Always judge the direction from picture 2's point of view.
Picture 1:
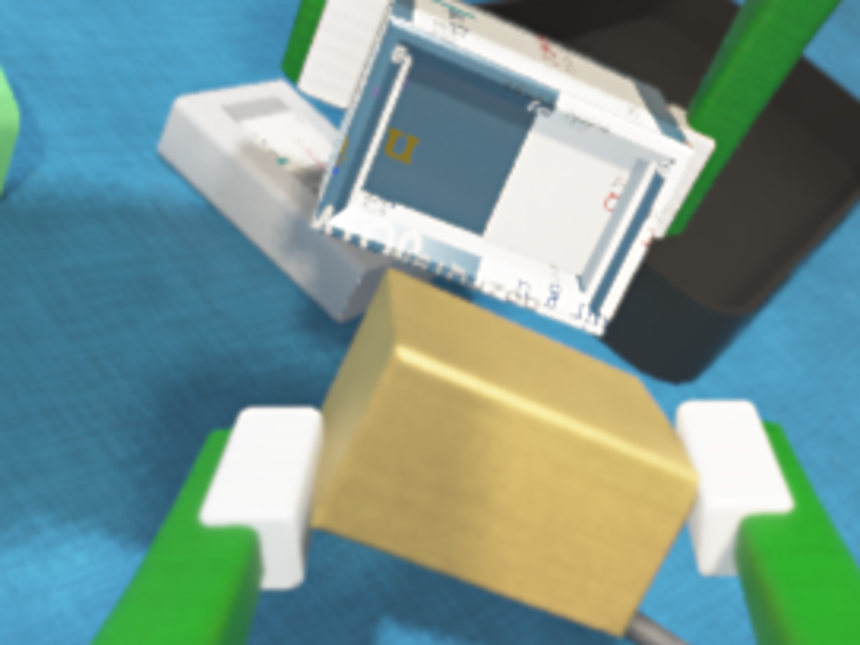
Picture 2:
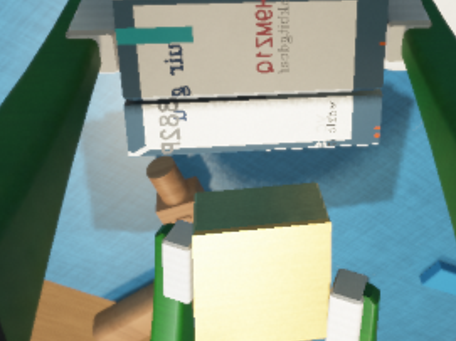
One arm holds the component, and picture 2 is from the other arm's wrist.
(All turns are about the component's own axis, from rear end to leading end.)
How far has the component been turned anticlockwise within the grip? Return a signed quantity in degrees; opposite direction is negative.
+26.6

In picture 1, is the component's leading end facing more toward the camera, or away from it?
Away

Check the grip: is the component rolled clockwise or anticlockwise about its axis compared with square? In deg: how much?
26.6° anticlockwise
